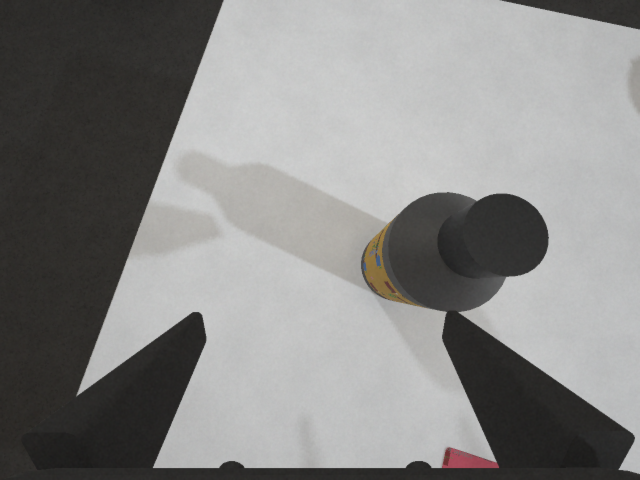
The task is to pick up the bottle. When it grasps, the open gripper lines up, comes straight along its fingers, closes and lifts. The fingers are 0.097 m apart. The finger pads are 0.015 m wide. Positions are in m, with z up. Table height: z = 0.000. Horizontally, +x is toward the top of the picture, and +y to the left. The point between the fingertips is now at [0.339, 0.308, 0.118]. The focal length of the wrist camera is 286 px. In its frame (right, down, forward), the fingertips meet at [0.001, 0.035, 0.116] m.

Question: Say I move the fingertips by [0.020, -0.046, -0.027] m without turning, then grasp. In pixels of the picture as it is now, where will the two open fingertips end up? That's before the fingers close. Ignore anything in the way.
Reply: [319, 278] and [511, 277]

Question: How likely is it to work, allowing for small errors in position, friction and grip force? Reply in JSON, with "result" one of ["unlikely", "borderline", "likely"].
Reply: {"result": "likely"}

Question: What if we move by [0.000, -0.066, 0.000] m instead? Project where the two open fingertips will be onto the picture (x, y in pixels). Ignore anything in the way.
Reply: [365, 326] and [608, 325]

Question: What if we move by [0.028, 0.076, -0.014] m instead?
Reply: [60, 261] and [264, 259]
